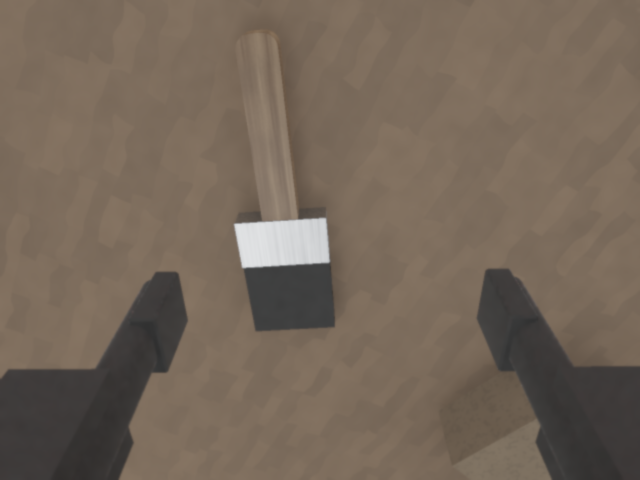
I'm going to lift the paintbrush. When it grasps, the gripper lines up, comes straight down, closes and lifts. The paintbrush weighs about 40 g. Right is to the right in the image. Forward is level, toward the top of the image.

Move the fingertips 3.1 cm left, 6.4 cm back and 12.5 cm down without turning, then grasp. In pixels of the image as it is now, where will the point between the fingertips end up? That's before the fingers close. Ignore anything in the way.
[270, 251]

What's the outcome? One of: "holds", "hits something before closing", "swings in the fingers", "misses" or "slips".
holds
